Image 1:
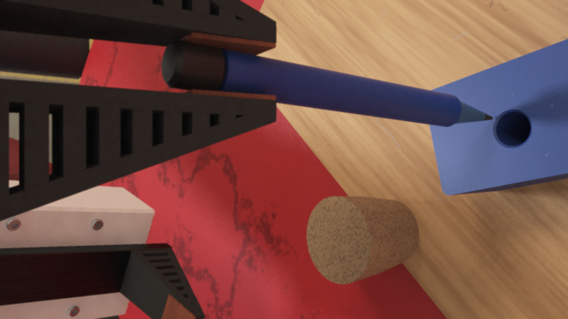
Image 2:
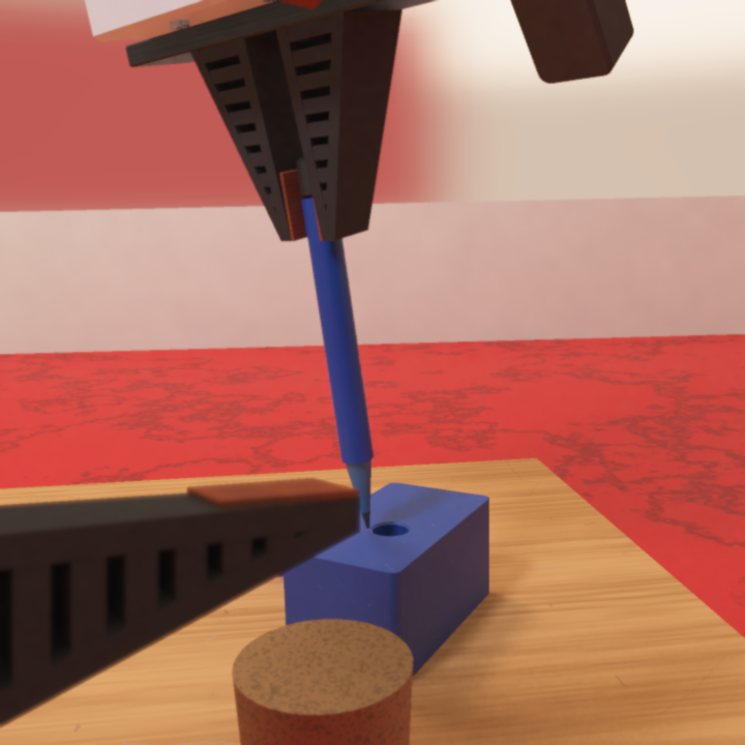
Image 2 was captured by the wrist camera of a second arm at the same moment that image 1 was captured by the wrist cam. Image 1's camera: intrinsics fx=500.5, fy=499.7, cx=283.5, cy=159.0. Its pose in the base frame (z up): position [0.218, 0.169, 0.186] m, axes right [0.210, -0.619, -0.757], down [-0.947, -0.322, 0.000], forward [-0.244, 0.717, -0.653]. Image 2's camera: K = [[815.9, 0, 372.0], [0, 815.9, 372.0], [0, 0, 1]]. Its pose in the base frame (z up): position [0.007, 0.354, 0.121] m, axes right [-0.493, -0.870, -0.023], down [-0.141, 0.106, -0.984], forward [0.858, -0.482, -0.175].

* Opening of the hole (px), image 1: [512, 128]
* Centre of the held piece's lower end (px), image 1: [491, 118]
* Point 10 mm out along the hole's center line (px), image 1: [496, 127]
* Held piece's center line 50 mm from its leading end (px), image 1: [376, 98]
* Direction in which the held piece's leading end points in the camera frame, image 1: [0.82, 0.05, 0.57]
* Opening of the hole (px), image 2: [390, 528]
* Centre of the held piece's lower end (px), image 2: [368, 528]
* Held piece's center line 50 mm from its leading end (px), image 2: [343, 362]
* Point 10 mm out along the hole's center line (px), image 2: [389, 496]
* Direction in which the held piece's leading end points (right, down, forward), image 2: [0.14, 0.97, 0.22]
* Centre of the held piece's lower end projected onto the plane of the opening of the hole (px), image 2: [368, 531]
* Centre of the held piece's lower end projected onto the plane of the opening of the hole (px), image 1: [493, 118]
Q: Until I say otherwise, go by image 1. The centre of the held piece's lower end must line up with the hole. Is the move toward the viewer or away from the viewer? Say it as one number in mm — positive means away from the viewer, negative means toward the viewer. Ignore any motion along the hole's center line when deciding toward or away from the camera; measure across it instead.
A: -6.3
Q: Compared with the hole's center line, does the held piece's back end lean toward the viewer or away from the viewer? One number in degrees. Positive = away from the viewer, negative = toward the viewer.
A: 6.7
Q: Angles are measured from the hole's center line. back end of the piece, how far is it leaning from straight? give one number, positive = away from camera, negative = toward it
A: +6.7°
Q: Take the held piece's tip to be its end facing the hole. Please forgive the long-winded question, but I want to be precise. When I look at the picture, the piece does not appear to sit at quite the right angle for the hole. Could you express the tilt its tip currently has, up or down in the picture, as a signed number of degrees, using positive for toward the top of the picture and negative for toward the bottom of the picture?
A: -2.1°
